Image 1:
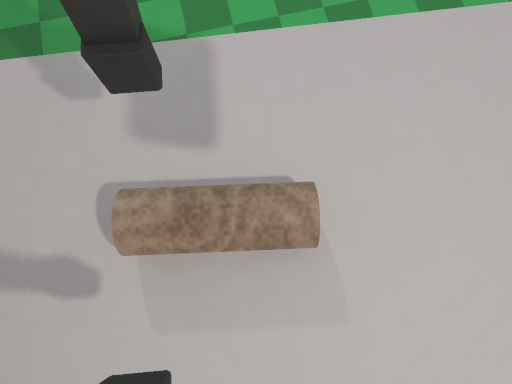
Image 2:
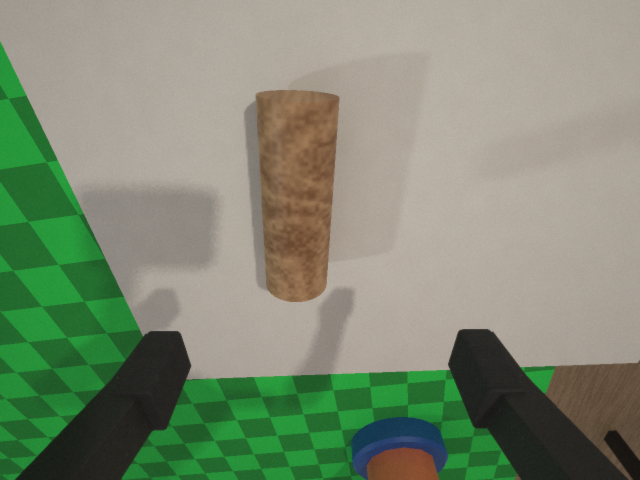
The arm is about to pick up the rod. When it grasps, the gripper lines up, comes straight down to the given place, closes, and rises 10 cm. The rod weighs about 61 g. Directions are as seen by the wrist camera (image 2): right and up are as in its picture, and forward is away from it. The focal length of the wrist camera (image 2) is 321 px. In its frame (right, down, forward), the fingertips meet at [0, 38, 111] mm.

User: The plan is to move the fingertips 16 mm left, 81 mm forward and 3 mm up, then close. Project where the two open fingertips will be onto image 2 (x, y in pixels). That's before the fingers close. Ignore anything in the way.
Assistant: [217, 297] and [370, 296]

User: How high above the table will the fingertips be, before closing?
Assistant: 21 mm

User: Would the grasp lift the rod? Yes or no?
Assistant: No

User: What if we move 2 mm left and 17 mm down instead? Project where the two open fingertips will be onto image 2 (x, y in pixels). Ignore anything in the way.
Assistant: [182, 398] and [447, 397]

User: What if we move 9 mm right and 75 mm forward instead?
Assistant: [256, 305] and [414, 304]

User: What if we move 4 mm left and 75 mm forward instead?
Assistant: [233, 305] and [391, 304]

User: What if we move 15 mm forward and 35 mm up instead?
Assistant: [203, 246] and [436, 245]
